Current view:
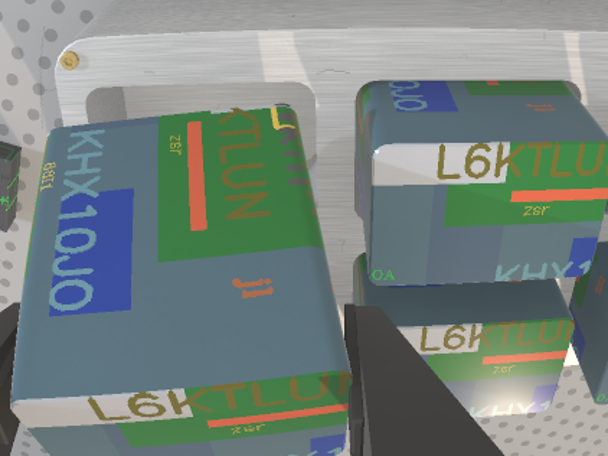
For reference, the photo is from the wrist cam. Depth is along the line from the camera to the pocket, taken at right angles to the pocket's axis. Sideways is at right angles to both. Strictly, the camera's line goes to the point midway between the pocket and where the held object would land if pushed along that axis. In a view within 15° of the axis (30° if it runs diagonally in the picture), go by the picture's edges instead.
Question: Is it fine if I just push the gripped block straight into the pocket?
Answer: No. Tilt the gripped block's rear end 14° left and 12° closer to the camera, pivoting on its leading end. Move the gripped block 4.4 mm right and 5.0 mm farther from the camera. Then slide it straight in.
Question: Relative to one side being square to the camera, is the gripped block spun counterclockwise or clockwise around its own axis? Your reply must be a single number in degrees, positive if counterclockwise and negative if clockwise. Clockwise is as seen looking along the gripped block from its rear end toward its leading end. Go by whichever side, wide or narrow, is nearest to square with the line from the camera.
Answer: 7
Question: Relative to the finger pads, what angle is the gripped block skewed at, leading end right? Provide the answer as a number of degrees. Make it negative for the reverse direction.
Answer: -8
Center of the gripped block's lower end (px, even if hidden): (179, 175)
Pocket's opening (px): (202, 158)
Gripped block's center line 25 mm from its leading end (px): (181, 259)
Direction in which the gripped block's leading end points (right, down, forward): [-0.16, -0.69, 0.70]
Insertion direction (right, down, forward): [-0.01, -0.48, 0.88]
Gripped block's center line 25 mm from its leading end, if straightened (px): (159, 237)
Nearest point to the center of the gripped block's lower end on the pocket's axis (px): (191, 197)
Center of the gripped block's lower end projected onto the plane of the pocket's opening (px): (192, 137)
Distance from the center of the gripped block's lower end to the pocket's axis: 6.6 mm
